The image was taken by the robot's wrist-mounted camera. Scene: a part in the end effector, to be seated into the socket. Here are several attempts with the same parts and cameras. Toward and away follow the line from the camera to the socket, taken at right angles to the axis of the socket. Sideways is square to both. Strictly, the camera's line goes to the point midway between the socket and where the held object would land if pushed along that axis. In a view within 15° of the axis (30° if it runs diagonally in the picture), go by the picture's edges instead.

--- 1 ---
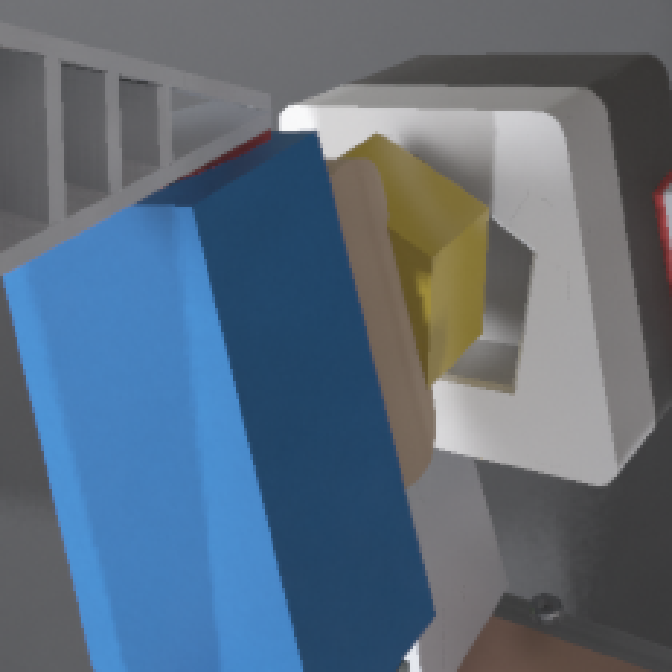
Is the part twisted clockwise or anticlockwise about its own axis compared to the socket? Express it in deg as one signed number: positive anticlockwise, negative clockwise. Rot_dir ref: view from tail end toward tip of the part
3
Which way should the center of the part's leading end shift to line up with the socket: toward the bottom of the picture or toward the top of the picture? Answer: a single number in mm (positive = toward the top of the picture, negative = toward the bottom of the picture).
-5.1
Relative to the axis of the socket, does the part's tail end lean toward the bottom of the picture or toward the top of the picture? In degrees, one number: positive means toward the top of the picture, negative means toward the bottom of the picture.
-4
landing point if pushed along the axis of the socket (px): (416, 230)

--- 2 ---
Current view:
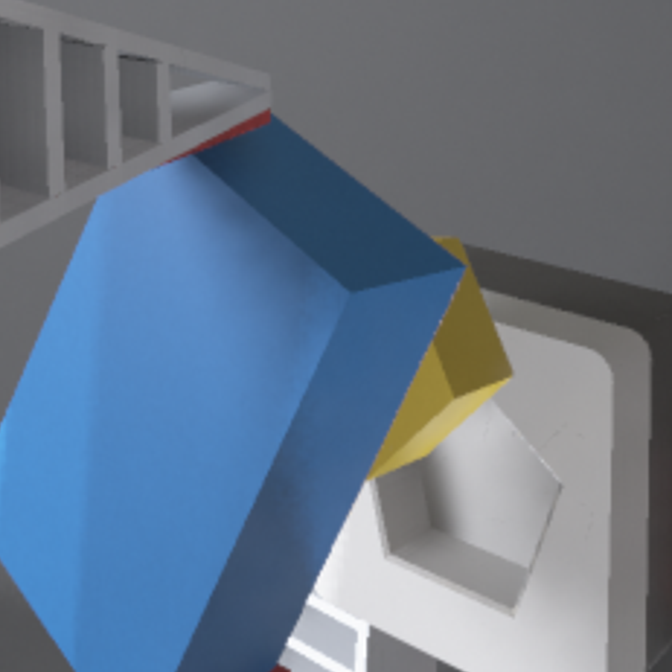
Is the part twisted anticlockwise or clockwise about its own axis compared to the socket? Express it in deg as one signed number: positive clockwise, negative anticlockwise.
23
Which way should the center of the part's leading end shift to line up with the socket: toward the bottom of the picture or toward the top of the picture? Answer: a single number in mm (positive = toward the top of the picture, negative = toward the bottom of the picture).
-15.3
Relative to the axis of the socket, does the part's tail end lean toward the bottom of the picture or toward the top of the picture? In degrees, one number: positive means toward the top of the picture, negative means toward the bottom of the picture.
2
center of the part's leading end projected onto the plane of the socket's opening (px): (458, 314)

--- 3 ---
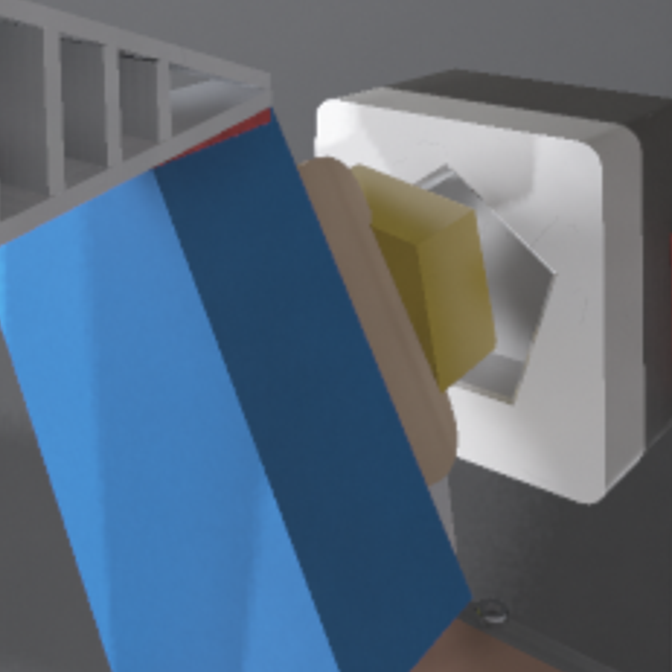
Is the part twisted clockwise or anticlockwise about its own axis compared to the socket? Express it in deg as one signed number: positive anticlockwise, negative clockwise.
26
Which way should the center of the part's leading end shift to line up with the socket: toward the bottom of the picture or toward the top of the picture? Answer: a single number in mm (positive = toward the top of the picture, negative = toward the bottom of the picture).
-3.5
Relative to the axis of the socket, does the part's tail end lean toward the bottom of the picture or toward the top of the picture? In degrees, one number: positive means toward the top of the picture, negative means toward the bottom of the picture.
-4
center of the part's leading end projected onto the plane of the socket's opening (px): (440, 250)

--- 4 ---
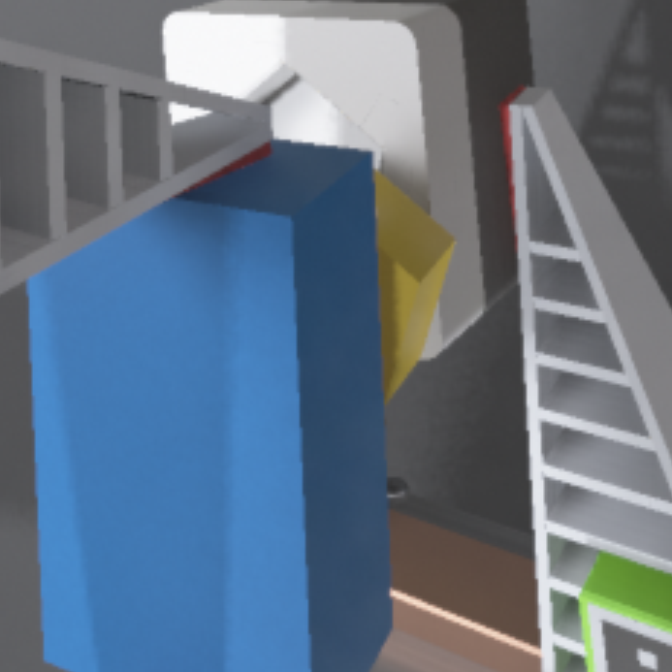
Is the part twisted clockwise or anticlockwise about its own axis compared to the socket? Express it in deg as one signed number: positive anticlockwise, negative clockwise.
-3
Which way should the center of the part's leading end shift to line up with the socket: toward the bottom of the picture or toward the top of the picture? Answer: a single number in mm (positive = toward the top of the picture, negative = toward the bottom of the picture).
11.7
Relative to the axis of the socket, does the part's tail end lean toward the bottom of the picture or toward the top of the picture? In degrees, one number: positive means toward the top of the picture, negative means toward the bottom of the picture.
-5
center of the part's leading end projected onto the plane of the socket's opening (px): (368, 247)

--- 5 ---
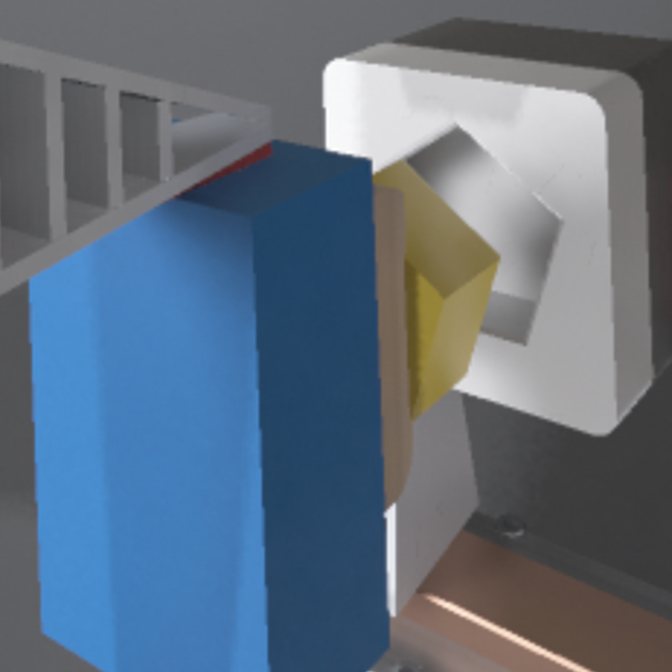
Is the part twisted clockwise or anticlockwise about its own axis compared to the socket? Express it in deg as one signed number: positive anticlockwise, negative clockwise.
0
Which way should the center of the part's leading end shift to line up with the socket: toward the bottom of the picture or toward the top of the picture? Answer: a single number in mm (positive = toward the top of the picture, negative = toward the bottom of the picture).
0.0
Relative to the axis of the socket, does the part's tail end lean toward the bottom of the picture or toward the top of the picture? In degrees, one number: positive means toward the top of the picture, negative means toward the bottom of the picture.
0
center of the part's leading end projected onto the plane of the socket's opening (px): (457, 233)

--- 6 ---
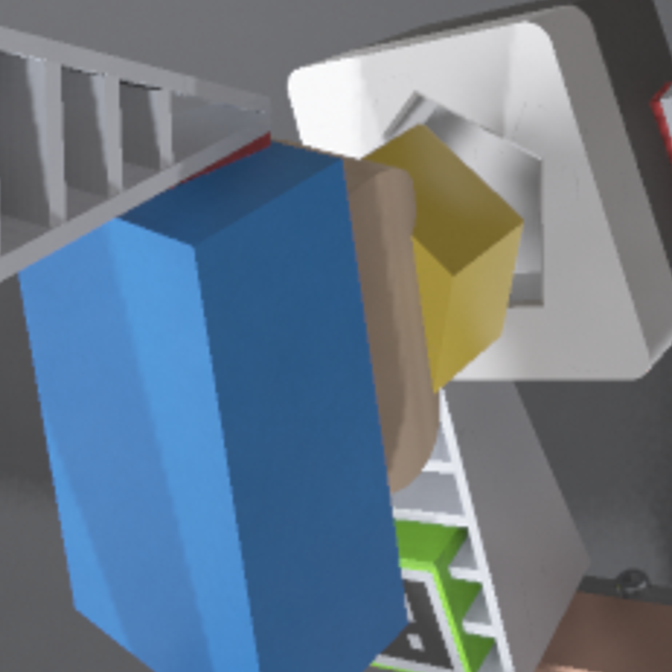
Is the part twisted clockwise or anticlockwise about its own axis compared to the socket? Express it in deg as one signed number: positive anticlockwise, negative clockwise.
-15
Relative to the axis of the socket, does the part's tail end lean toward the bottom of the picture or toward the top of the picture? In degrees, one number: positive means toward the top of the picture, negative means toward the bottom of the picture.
-2
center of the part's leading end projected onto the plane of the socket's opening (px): (470, 206)

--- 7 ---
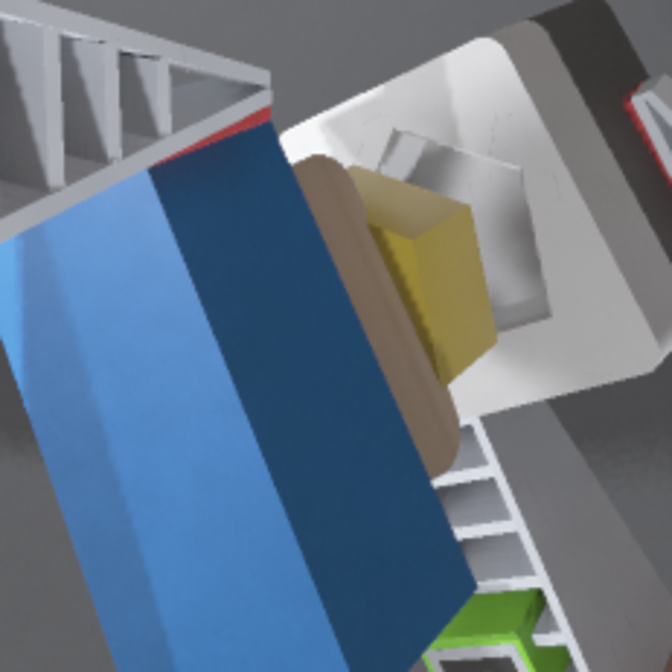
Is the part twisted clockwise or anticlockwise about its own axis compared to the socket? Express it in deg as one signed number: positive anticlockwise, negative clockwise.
0
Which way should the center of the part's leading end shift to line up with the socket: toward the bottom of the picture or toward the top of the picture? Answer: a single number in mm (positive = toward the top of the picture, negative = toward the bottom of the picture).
0.1
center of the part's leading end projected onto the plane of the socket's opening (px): (446, 240)

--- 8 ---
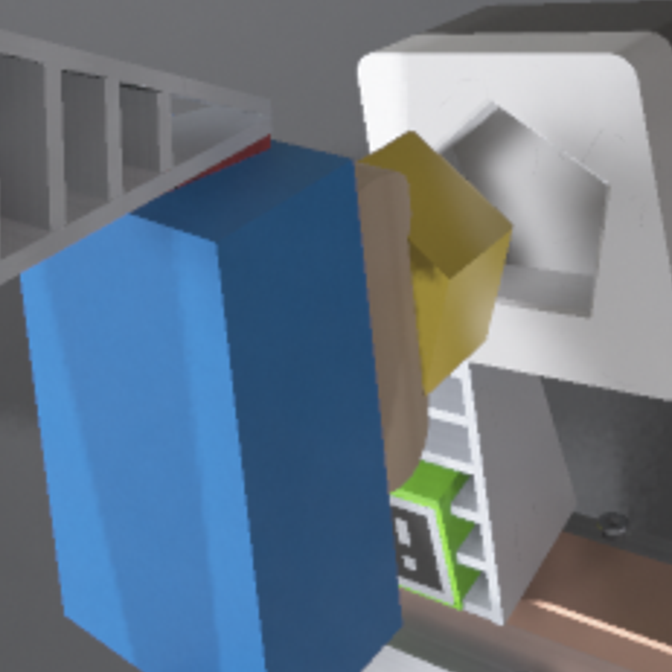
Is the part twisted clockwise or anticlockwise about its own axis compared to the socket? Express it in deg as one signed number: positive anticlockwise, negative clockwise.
-7
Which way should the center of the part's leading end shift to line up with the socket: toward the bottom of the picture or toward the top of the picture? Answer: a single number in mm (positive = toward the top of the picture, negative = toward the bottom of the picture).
-3.4
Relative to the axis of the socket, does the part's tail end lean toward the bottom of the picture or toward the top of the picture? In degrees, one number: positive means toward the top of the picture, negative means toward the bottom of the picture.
-2
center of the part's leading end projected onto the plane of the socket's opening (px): (489, 189)
